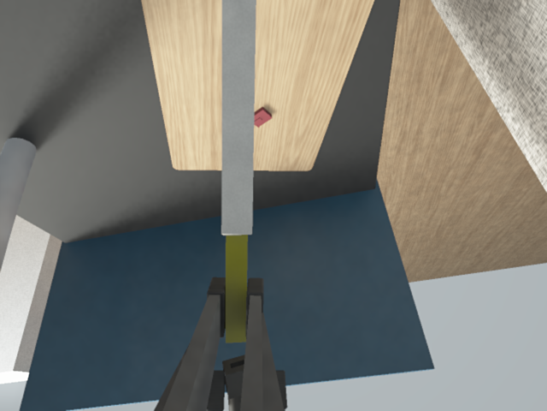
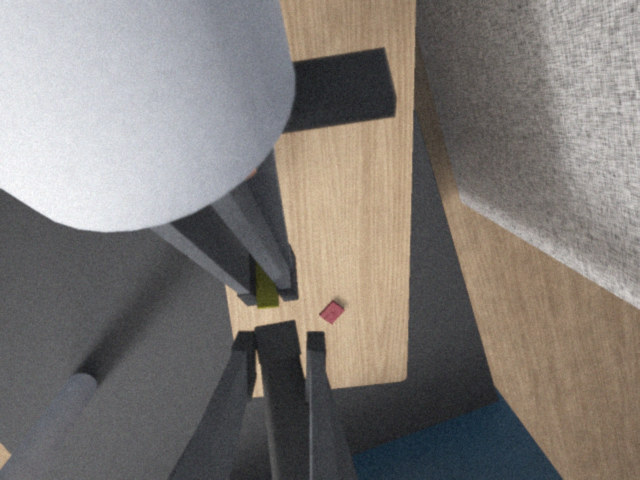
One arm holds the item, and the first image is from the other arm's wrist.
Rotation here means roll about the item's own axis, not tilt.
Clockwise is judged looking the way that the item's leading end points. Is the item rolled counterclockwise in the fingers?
No
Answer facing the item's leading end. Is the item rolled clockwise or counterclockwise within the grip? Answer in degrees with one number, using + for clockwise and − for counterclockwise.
-9.2
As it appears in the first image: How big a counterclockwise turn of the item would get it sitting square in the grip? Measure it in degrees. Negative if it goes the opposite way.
-9.2
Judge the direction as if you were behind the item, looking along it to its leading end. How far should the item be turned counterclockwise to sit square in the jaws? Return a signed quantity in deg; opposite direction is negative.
9.2
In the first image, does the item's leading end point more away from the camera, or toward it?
Toward
